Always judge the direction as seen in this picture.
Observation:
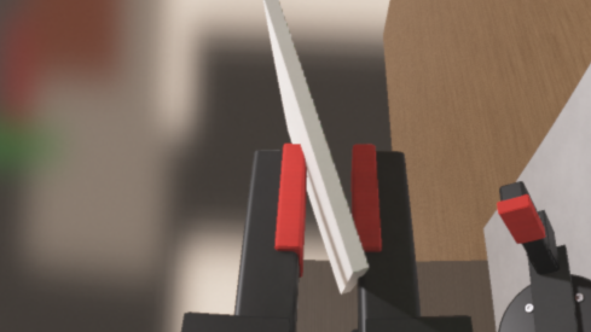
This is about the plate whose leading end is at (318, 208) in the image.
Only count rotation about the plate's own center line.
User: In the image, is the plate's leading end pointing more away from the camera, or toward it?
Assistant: away

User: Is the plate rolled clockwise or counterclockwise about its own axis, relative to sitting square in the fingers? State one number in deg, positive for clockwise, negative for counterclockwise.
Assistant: -18
